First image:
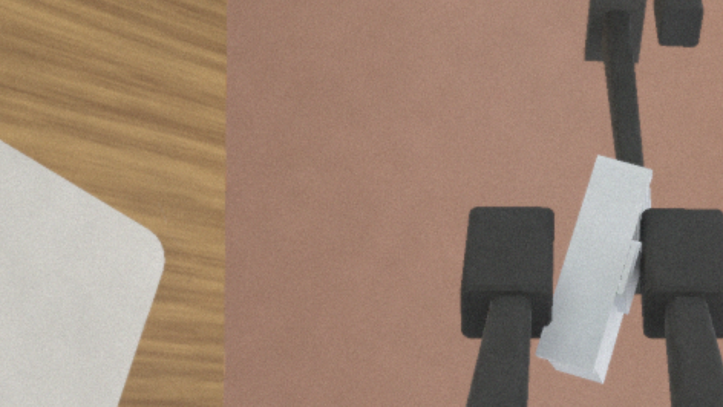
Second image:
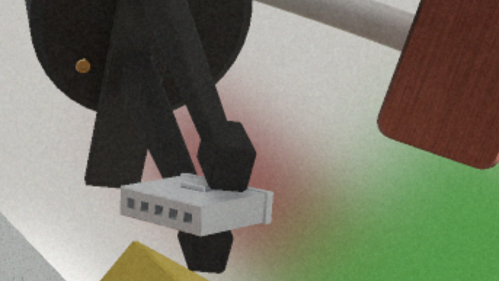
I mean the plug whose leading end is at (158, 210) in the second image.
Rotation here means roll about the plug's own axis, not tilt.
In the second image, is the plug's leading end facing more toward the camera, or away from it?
Toward
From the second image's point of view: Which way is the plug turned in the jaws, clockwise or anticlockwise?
Anticlockwise
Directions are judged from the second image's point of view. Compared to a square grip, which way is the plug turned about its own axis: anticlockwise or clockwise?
Anticlockwise
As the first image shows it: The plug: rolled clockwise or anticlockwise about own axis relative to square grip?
Clockwise
